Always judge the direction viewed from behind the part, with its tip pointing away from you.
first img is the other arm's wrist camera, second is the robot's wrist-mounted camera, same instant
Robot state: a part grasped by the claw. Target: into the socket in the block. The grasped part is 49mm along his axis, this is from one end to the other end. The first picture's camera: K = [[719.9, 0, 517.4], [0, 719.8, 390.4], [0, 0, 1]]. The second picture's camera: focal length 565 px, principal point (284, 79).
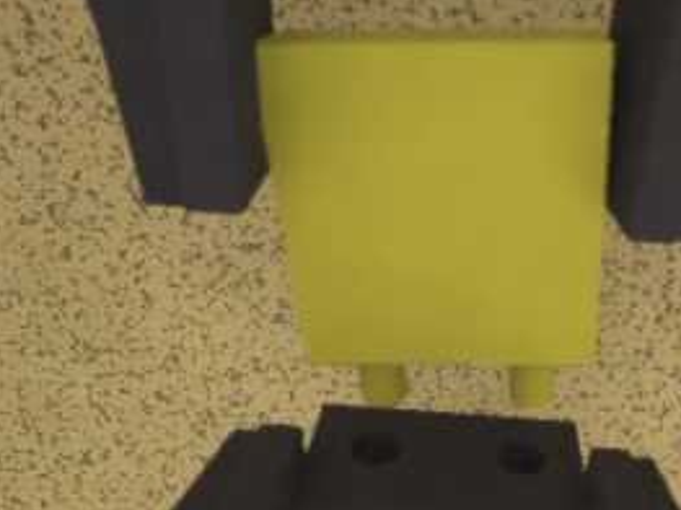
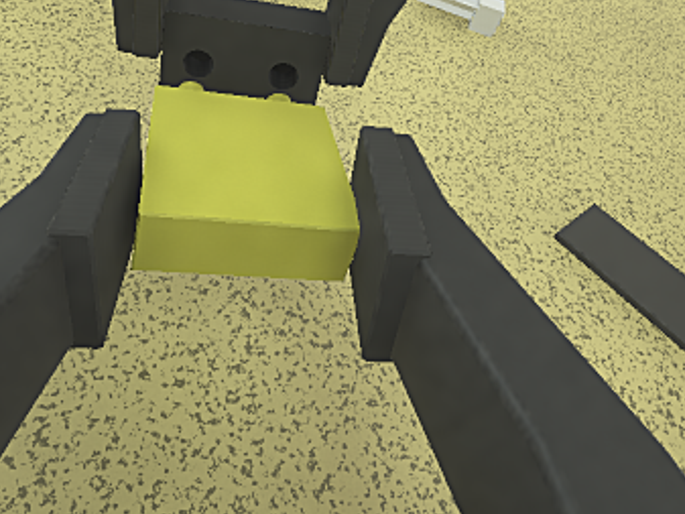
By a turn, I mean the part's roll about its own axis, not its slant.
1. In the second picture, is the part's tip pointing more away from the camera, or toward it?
away
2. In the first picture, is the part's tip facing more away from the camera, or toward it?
away
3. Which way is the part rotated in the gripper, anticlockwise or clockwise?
clockwise
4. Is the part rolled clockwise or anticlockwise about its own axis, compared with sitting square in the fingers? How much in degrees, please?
clockwise, 8°
